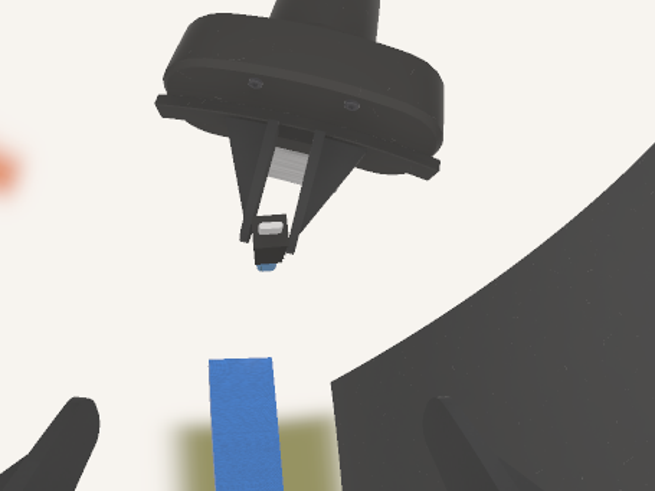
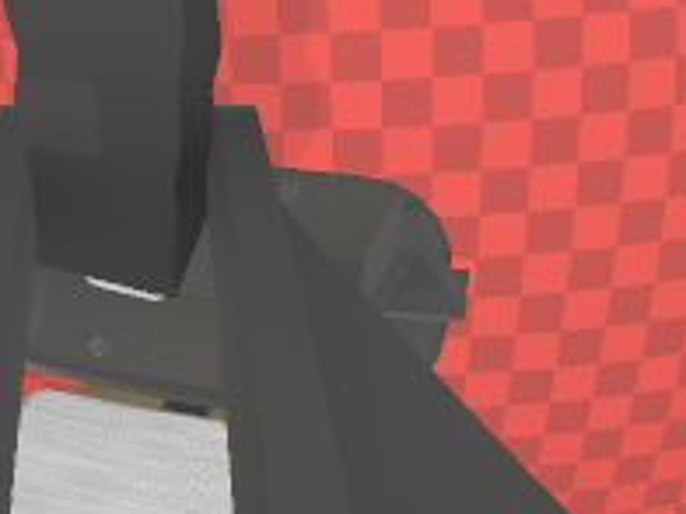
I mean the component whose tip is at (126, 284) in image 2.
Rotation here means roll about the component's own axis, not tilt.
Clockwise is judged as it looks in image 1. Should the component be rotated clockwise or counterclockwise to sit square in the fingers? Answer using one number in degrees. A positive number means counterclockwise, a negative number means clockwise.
-19
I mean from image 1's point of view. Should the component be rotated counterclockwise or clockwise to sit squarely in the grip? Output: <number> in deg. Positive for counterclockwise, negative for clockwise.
-19
